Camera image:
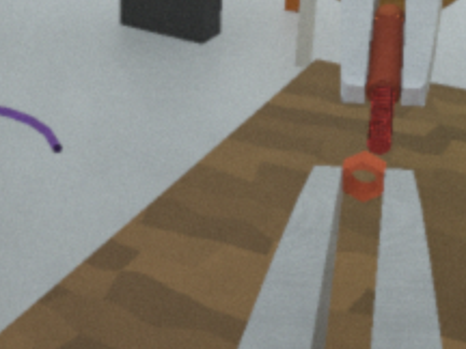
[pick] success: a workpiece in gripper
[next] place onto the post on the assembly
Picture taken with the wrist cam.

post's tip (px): [379, 145]
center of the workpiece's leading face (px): [365, 170]
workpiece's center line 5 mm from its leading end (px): [362, 182]
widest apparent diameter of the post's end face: 24 px
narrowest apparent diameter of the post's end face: 19 px
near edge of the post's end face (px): [380, 136]
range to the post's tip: 18.8 cm
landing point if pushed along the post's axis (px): [368, 145]
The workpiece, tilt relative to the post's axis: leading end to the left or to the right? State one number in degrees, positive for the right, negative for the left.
4
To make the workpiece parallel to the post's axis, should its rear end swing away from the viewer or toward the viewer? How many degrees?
7 degrees away
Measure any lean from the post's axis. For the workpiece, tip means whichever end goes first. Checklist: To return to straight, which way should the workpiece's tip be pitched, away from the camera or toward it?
The tip should be pitched 7° toward the camera.
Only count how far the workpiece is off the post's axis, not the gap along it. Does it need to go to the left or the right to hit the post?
right
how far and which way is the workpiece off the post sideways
2.6 mm left
